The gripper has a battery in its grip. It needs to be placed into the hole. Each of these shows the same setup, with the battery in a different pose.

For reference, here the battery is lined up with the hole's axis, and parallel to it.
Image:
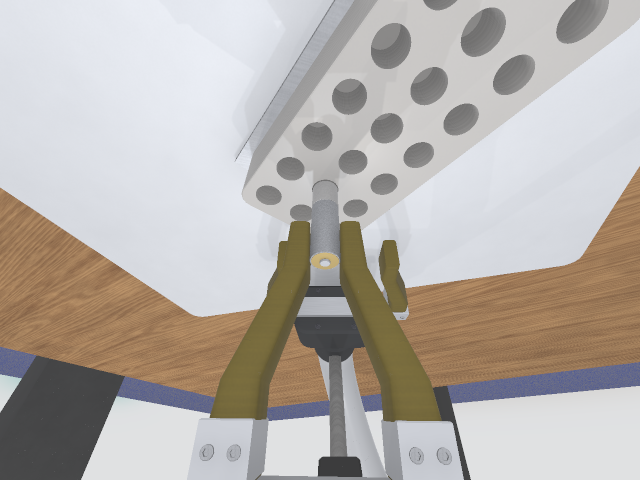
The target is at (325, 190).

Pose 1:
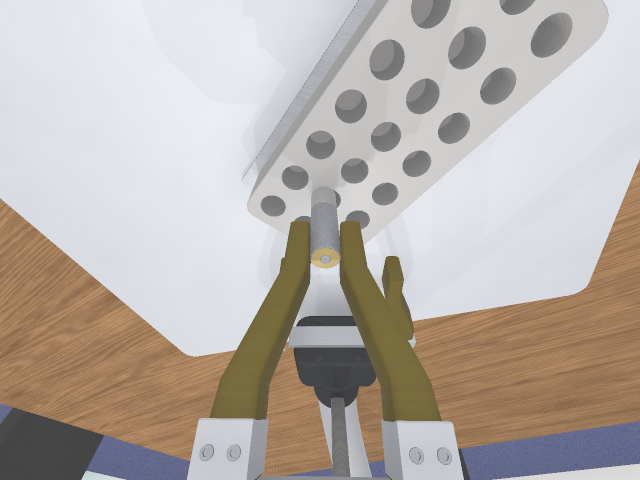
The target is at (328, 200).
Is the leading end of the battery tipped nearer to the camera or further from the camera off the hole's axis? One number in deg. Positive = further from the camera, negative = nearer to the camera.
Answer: -3
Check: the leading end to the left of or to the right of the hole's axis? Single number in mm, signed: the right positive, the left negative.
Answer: -2.8

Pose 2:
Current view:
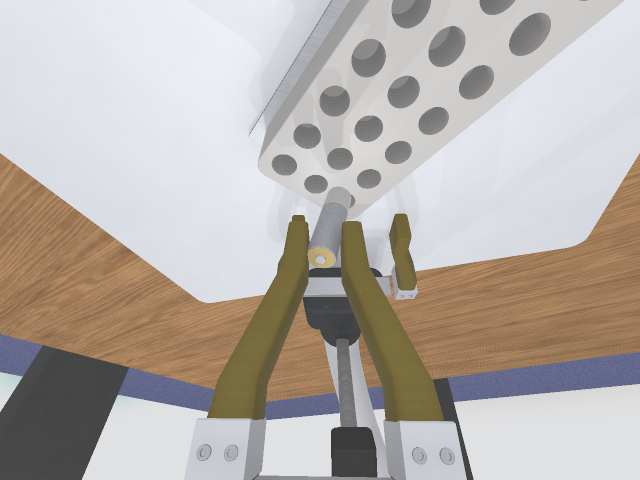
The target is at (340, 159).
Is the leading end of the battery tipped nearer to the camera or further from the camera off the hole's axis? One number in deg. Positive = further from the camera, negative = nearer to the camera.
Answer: +8
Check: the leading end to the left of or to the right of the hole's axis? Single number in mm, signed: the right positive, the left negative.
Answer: -1.6

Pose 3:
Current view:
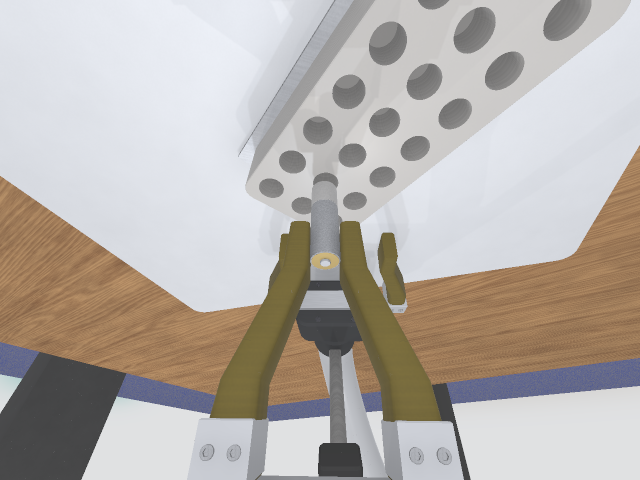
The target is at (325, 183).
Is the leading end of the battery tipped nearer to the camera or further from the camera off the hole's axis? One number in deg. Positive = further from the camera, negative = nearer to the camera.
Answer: 0
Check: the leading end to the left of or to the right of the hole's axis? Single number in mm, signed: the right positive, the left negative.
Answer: -0.8

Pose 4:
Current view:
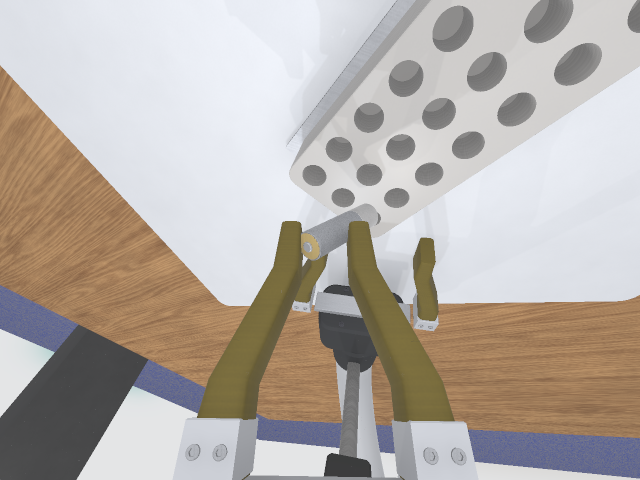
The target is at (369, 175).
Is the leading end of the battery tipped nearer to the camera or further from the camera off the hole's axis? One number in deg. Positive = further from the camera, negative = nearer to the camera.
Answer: +18
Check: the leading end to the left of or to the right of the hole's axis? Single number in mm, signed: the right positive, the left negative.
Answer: +1.4
